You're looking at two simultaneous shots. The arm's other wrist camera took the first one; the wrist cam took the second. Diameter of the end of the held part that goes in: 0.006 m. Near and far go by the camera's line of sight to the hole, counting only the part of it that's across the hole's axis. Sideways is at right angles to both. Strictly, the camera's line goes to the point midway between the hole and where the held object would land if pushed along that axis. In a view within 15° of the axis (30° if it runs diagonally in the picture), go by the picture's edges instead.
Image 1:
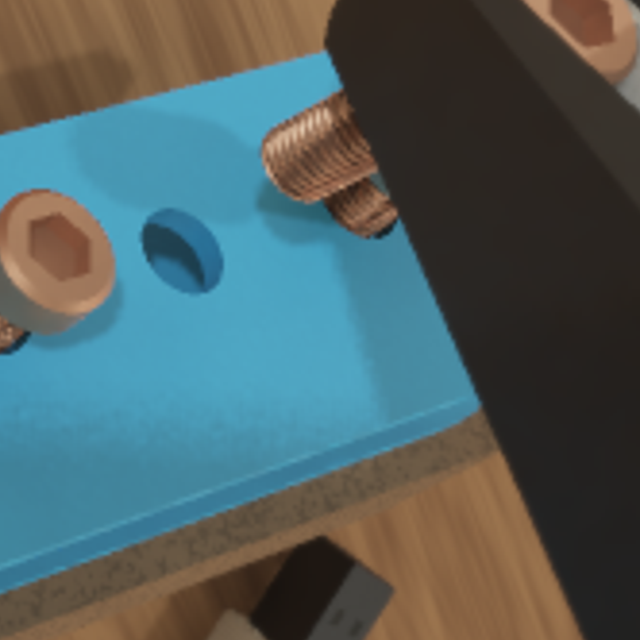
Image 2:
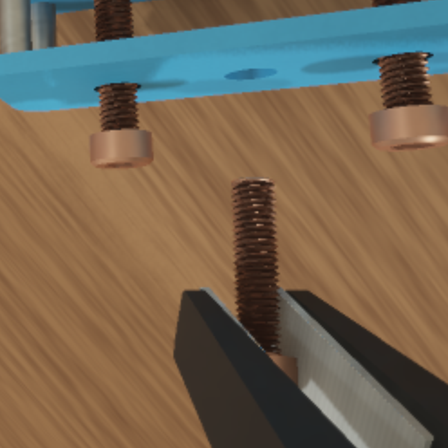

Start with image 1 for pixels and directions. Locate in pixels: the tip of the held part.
(293, 164)

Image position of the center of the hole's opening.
(182, 251)

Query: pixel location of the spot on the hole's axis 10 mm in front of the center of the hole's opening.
(245, 201)

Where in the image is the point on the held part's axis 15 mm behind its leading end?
(425, 93)

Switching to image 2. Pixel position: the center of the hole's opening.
(250, 74)

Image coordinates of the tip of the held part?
(252, 181)

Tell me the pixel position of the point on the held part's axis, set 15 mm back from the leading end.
(256, 284)

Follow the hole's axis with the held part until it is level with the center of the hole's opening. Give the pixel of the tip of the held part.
(244, 75)

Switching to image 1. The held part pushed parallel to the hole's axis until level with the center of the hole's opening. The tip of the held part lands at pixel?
(189, 246)

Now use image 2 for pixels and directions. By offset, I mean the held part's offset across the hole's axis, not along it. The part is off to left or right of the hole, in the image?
Left

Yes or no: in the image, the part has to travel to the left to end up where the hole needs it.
No

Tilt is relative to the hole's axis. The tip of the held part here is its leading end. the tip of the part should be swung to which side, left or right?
left

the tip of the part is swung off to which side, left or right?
right

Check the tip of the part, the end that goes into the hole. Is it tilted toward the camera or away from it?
Away from it

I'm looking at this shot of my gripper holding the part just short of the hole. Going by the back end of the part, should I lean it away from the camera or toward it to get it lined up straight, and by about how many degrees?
Away from the camera, 6.0°

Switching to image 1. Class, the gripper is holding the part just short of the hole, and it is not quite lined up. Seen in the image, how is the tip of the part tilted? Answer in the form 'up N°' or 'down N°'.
up 6.4°

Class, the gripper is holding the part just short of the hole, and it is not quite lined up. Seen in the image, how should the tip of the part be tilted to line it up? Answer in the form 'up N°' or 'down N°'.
down 6.4°
